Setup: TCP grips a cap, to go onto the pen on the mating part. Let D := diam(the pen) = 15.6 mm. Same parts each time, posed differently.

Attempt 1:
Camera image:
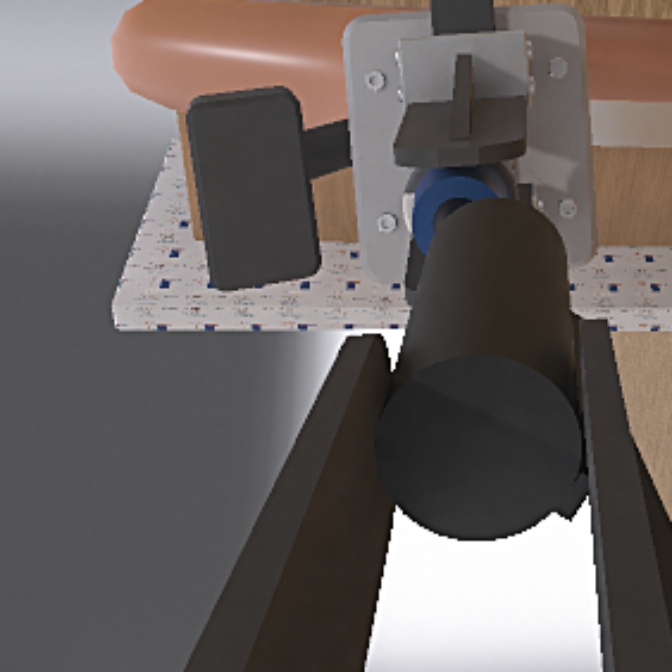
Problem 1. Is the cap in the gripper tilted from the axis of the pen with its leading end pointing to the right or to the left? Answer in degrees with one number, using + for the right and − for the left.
3
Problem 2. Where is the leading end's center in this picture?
[497, 263]
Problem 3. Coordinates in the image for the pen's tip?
[457, 236]
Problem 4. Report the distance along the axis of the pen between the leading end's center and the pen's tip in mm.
Can't tell exactly when looking along the axis: roughly 4 to 21 mm. A look from the side would settle it.

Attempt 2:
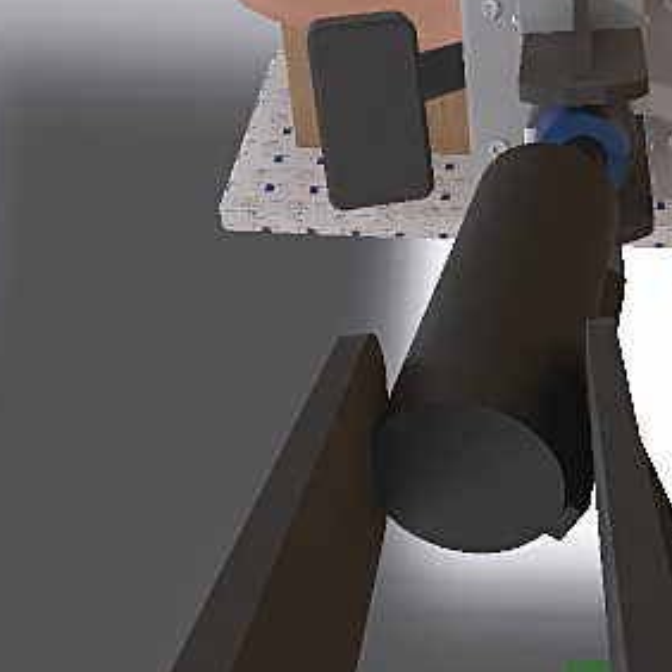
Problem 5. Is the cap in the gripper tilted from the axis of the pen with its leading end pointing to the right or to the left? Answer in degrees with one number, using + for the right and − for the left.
8
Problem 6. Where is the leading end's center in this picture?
[547, 203]
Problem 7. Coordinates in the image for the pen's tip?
[582, 175]
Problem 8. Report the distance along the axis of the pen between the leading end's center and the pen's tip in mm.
Can't tell exactly when looking along the axis: roughly 8 to 24 mm. A look from the side would settle it.

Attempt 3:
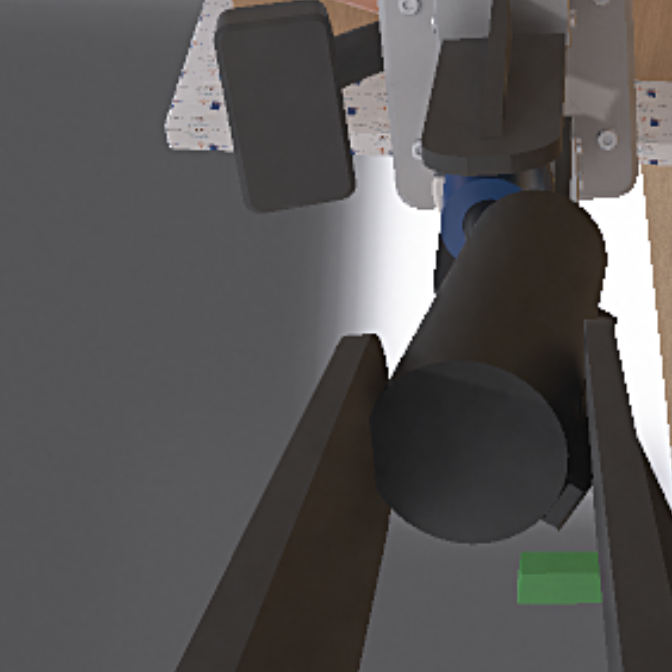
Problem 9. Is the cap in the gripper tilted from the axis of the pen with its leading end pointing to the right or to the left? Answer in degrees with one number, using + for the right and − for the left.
8
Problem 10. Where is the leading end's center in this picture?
[537, 255]
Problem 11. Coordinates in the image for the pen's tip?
[486, 252]
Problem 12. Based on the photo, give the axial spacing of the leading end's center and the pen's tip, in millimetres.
1

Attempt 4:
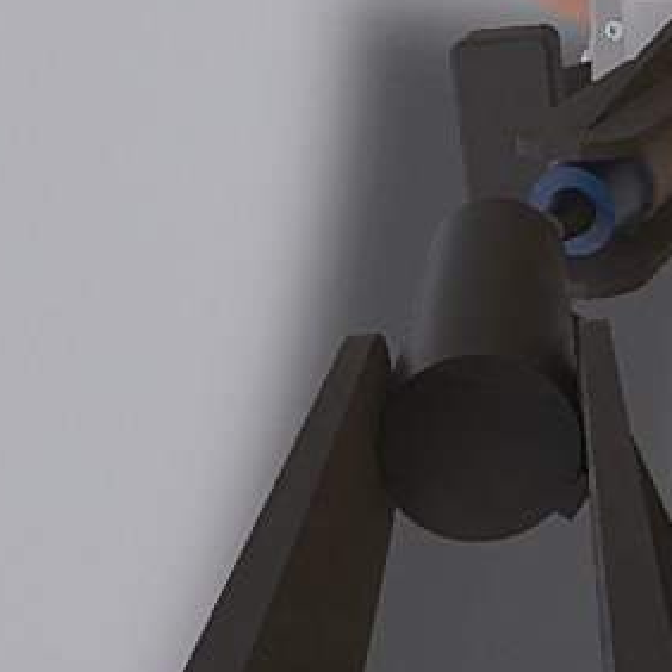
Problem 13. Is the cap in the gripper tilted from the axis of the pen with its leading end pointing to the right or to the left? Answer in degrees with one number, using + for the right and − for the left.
-20
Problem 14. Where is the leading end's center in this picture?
[497, 263]
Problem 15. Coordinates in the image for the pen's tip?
[548, 230]
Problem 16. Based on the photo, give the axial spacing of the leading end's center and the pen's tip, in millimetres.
15

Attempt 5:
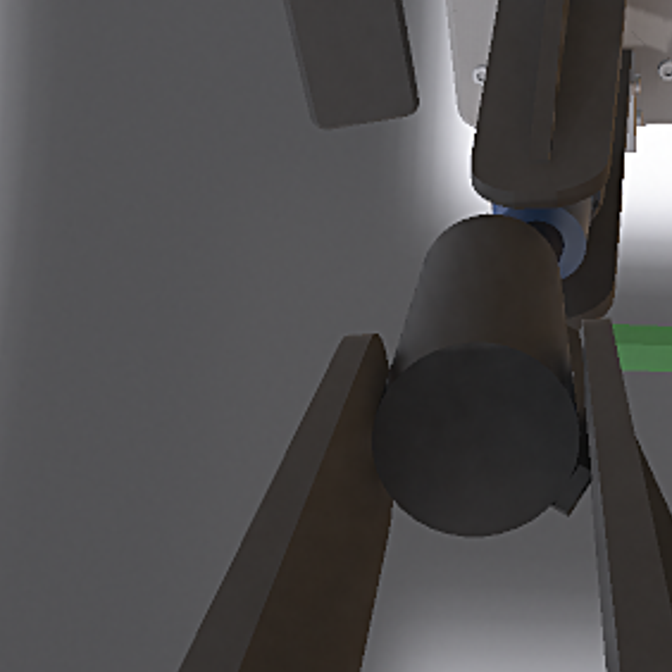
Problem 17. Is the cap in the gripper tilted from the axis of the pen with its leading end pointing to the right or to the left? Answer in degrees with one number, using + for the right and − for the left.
-2
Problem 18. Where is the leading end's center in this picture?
[491, 281]
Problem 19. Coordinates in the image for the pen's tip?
[532, 285]
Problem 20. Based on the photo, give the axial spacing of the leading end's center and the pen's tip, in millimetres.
3

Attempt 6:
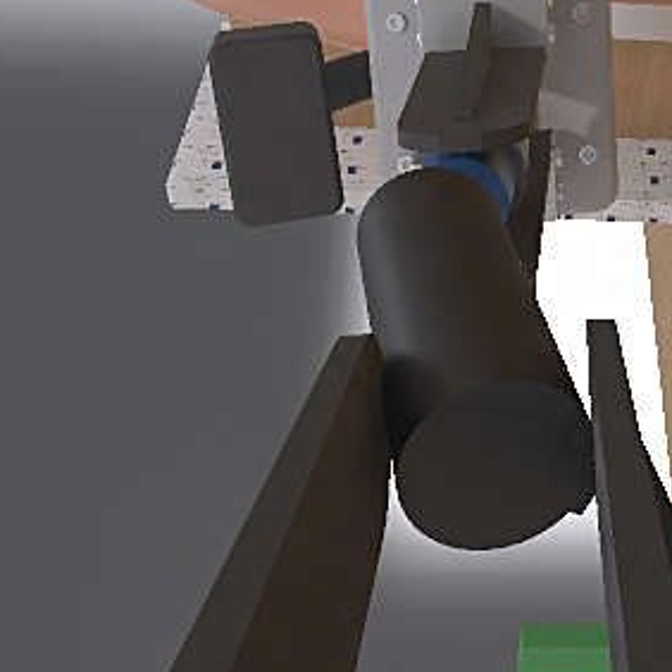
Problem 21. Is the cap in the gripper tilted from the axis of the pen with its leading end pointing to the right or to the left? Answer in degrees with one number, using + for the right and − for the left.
-15
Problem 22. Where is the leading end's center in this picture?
[429, 231]
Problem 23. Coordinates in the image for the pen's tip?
[456, 225]
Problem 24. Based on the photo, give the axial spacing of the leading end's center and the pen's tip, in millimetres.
11
